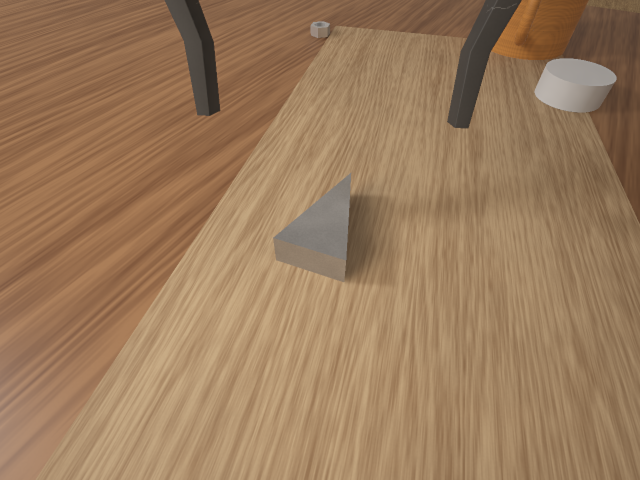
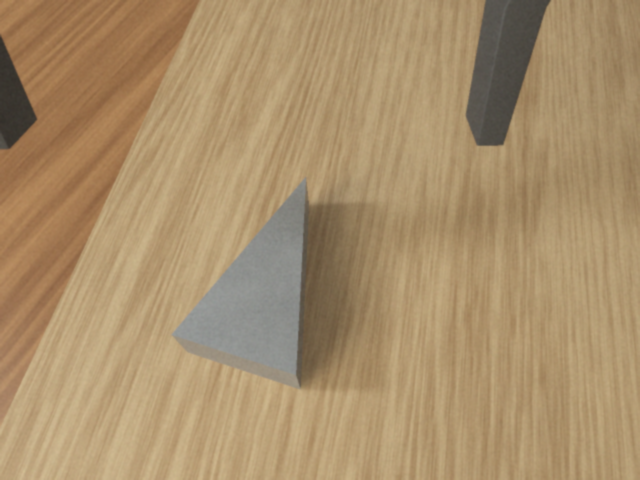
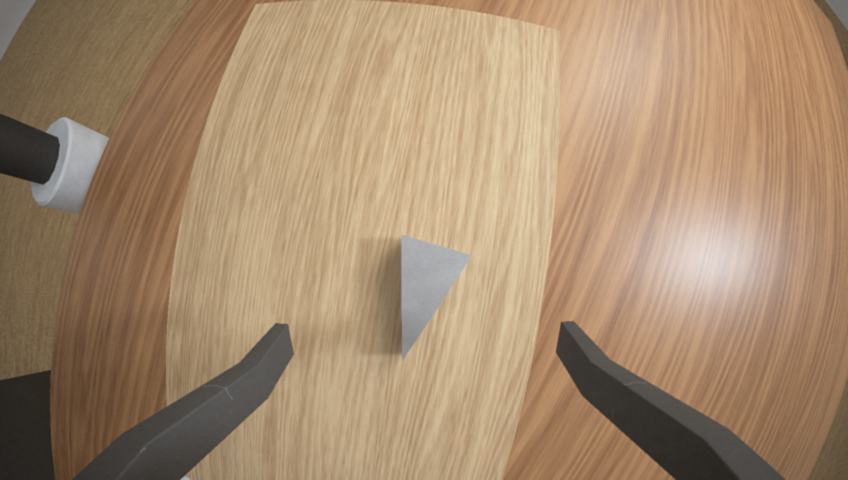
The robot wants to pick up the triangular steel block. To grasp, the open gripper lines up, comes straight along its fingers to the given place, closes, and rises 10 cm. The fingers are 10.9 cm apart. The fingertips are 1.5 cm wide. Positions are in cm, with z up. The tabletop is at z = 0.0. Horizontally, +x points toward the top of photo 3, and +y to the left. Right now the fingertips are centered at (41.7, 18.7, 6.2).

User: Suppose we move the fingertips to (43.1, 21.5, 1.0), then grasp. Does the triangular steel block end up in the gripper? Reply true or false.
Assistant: true

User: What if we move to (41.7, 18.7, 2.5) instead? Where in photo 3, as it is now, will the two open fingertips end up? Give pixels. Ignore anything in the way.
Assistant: (317, 326) and (531, 325)

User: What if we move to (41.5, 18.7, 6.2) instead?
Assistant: (291, 345) and (557, 343)

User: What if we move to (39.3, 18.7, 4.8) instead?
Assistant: (305, 386) and (544, 384)

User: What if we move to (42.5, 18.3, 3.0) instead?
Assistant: (320, 313) and (540, 311)
